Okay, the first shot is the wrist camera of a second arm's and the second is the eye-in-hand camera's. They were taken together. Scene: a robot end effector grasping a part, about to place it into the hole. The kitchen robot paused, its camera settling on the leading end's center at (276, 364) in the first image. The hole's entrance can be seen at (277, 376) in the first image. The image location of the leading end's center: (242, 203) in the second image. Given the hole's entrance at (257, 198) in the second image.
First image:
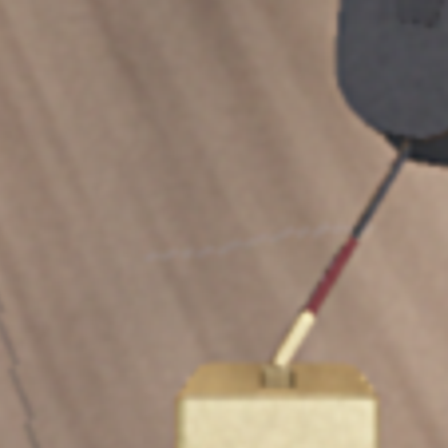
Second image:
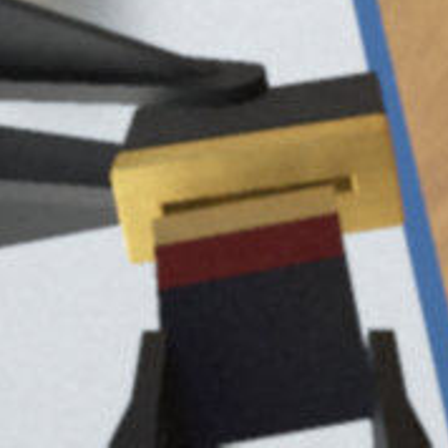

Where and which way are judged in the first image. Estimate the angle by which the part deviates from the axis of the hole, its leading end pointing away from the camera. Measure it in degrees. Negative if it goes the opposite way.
-4
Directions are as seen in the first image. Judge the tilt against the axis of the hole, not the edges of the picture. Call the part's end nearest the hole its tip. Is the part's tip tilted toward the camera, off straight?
Yes.
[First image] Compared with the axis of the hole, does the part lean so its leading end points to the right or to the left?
left
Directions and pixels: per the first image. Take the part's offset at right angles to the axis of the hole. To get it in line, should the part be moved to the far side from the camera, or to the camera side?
To the far side from the camera, 1.9 mm.
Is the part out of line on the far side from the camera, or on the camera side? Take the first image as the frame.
On the camera side, 1.9 mm.
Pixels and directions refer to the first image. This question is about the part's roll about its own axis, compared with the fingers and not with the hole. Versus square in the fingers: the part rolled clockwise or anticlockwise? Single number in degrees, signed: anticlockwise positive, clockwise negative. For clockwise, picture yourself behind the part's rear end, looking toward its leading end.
8
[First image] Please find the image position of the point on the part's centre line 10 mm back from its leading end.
(345, 249)
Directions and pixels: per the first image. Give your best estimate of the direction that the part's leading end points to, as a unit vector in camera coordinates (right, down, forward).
[-0.53, 0.81, -0.24]
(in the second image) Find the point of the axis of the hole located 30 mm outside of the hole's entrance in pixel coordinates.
(249, 324)
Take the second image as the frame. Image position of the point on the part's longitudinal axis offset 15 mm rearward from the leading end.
(256, 311)
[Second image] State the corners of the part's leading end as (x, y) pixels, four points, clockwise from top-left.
(153, 218), (331, 184), (331, 188), (155, 221)
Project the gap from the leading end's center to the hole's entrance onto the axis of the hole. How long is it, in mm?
1.0 mm
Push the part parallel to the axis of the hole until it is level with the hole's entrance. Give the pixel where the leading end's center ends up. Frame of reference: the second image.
(243, 199)
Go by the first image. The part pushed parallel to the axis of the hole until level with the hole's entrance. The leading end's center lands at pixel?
(276, 378)
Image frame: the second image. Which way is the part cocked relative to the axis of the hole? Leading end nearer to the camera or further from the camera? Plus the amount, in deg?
31° nearer
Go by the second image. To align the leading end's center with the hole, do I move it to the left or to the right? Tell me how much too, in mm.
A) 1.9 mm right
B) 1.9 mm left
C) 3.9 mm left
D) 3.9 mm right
A
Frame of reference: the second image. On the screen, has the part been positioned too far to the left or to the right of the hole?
It has been positioned too far to the left.
